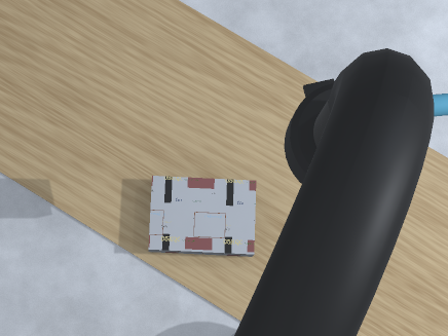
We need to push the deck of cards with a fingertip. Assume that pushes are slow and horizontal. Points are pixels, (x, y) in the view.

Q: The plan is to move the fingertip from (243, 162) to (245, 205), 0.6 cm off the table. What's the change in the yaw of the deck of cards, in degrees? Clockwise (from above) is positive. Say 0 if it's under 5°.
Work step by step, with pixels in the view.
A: In the view, it goes mostly down.
The center of mass is at (202, 216).
The push's line passes right of the center of mass.
Pushing down, right of the center of mass, turns it clockwise.
Answer: 28
